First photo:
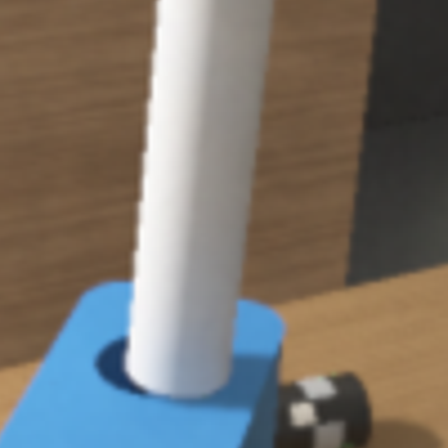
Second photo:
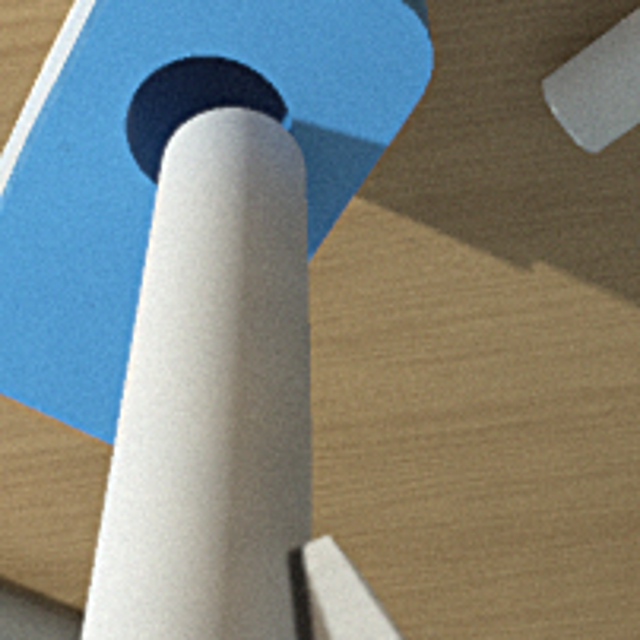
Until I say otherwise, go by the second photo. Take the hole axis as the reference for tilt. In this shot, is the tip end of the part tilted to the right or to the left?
It's tilted to the left.

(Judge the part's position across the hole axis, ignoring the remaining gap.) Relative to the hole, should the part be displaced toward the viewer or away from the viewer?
Toward the viewer

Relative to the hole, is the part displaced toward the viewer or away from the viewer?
Away from the viewer

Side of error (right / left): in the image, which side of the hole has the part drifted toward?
Right

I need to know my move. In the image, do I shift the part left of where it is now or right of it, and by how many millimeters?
Left of it, 3.9 mm

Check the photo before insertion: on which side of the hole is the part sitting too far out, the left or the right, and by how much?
The right, 3.9 mm

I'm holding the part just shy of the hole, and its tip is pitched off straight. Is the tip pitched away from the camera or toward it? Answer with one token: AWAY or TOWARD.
AWAY
